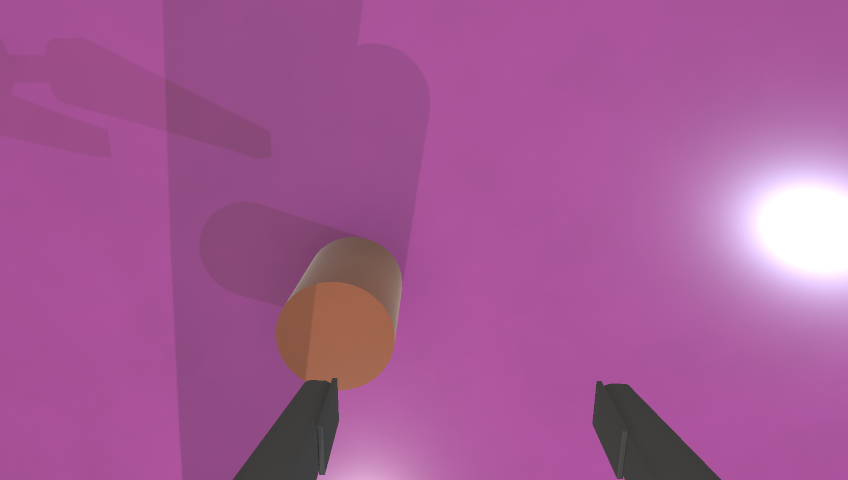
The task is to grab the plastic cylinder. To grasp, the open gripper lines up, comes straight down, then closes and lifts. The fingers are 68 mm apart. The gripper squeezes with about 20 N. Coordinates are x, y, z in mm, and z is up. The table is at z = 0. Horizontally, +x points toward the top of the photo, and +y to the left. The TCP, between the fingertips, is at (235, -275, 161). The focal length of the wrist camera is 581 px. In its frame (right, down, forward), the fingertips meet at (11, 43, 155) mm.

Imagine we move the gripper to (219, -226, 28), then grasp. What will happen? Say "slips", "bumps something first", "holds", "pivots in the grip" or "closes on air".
holds

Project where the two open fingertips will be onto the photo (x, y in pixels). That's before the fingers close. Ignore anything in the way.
(282, 278) and (420, 280)
